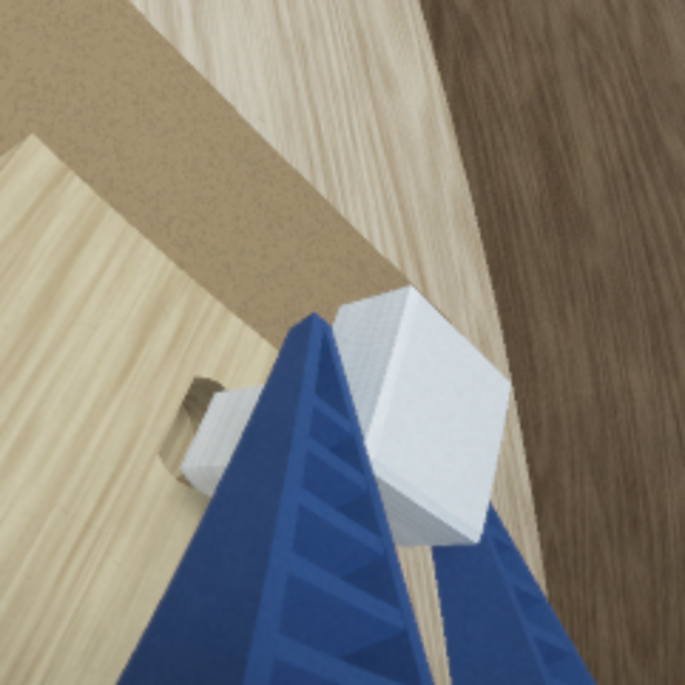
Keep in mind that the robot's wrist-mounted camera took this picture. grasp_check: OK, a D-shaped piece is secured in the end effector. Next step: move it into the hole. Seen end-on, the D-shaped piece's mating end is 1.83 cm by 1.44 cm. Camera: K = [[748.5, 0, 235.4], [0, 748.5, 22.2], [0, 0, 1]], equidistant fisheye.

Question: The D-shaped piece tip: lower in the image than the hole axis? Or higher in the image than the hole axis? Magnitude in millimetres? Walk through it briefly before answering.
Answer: Tip at [220, 444], hole at [202, 432]
Gap along the axis ≈ 8.7 mm
Pushed straight in, it lands at [188, 446]
Its miss has a component of 13.0 px down in the image
Scale that way ≈ 5.45 px/mm
Offset = 13.0 / 5.45 = 2.4 mm
Final answer: Lower, 2.4 mm
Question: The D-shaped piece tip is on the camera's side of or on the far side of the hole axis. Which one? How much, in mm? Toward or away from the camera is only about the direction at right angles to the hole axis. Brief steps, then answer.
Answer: Tip at [220, 444], hole at [202, 432]
Gap along the axis ≈ 8.7 mm
Pushed straight in, it lands at [188, 446]
Its miss has a component of 14.9 px towards the camera
Scale that way ≈ 4.52 px/mm
Offset = 14.9 / 4.52 = 3.3 mm
Final answer: Camera's side, 3.3 mm
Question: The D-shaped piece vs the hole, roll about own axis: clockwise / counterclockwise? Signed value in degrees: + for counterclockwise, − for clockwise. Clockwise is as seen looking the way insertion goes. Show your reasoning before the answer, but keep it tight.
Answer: Across its tip, its midline runs from [199, 490] to [240, 400]
Matched to the hole, that would run from [200, 491] to [239, 400]
So it's rolled about 1° clockwise
Final answer: -1
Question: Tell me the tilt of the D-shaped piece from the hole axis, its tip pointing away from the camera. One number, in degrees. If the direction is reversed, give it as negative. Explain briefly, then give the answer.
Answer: If it were straight, the D-shaped piece would be seen about 40° from end-on
It's seen about 40° from end-on
Its tail end leans 40 - 40 = 0°
Final answer: 0
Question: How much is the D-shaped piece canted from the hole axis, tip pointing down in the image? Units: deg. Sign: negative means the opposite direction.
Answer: 0
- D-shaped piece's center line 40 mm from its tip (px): [418, 422]
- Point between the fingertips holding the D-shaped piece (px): [374, 382]
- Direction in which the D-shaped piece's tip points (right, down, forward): [-0.65, 0.45, 0.61]
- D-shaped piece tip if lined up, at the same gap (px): [234, 430]
